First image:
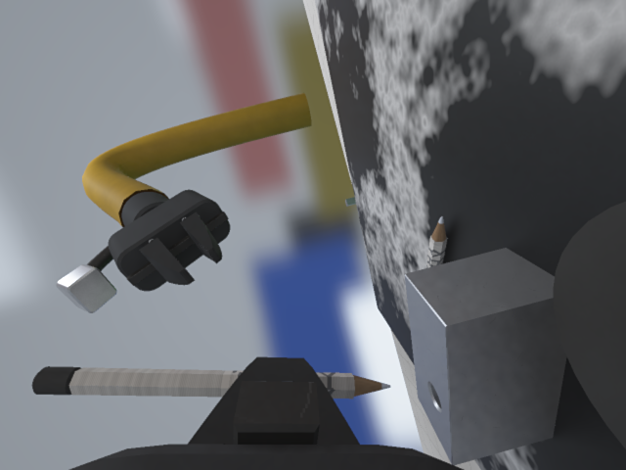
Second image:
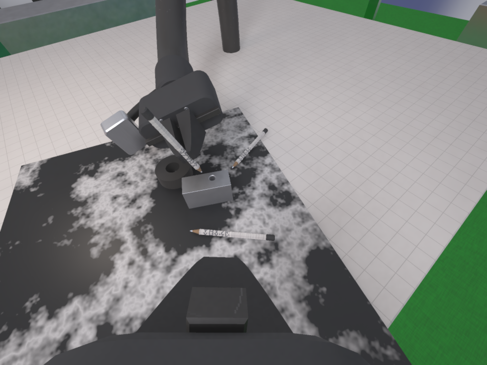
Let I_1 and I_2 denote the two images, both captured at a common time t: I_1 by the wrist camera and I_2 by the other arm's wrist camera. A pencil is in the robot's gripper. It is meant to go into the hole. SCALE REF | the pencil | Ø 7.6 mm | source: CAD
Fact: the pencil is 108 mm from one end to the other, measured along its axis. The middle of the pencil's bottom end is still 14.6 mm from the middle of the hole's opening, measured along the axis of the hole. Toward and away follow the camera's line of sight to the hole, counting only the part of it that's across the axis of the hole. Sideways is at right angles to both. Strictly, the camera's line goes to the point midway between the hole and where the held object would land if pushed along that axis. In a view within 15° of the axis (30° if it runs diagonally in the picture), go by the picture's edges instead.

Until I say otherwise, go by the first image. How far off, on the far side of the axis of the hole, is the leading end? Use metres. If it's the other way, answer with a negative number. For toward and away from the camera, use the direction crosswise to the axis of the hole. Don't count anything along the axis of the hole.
-0.009
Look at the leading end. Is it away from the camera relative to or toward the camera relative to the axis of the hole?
Toward
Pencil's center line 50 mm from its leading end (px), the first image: (235,383)
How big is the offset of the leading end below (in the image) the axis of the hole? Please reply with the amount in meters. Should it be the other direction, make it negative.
-0.006
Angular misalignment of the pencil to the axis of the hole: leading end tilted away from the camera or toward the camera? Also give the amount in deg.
Away, 12 deg
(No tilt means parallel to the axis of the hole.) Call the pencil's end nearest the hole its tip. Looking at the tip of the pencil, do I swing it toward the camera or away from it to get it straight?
Toward
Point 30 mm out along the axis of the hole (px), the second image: (208,162)
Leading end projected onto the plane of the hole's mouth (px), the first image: (432,374)
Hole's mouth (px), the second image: (212,177)
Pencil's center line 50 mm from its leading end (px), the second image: (179,148)
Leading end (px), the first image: (390,386)
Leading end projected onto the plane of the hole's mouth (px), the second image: (204,179)
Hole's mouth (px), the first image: (434,396)
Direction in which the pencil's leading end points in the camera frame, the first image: [0.99, 0.06, 0.08]
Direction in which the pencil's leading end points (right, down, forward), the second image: [0.32, 0.47, 0.83]
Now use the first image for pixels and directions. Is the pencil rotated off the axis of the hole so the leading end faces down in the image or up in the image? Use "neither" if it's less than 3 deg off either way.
Down
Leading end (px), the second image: (201,172)
